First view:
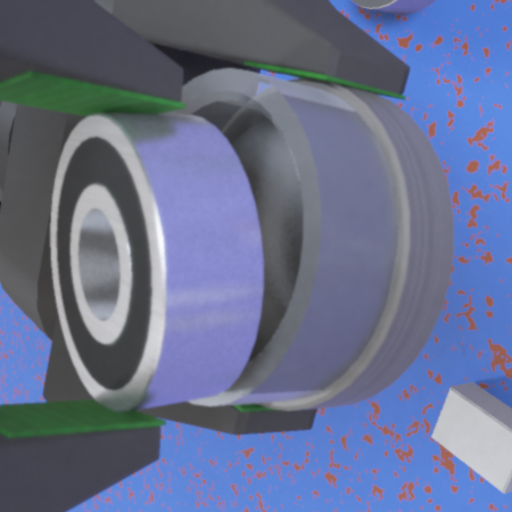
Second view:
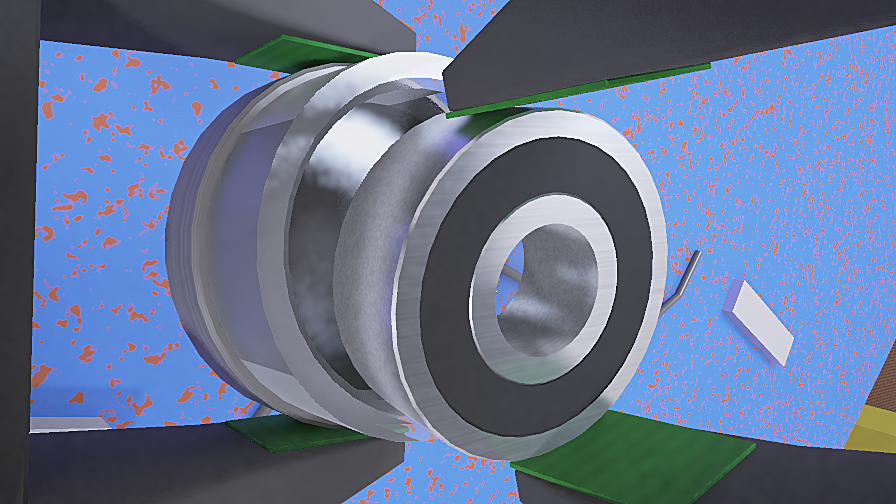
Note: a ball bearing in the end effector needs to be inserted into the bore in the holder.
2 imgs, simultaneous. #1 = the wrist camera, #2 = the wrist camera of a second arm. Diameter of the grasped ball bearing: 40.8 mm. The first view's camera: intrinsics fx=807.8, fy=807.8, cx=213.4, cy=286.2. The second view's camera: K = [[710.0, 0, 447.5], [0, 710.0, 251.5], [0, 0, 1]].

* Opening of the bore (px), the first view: [202, 237]
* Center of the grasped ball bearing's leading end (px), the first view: [186, 257]
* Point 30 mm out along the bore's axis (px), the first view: [15, 220]
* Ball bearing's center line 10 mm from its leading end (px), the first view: [123, 262]
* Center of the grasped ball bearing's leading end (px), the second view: [477, 267]
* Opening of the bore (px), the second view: [437, 247]
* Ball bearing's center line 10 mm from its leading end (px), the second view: [528, 284]
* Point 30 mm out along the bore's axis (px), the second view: [628, 251]
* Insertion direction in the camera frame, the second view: [-0.64, -0.02, 0.77]
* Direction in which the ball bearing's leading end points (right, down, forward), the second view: [-0.56, -0.17, 0.81]
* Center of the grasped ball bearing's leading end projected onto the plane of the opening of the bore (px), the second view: [455, 266]
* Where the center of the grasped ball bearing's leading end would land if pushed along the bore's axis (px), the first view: [211, 259]
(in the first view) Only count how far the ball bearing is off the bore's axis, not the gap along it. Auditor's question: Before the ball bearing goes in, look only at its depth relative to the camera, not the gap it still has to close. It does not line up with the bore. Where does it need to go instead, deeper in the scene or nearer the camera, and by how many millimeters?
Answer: Deeper in the scene, 3 mm
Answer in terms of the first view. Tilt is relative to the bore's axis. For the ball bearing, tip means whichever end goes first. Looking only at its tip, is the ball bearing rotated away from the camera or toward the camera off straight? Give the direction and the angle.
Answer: Toward the camera, 7°
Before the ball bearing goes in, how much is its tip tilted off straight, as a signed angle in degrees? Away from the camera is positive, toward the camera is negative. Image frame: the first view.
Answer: -7°
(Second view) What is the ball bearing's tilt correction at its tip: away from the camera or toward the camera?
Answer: The tip needs 5° toward the camera.
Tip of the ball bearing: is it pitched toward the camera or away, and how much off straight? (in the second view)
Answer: Away, 5°
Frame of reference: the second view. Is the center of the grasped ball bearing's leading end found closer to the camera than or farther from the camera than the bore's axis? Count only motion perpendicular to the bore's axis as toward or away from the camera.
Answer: Farther
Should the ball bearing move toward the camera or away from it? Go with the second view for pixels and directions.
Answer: toward
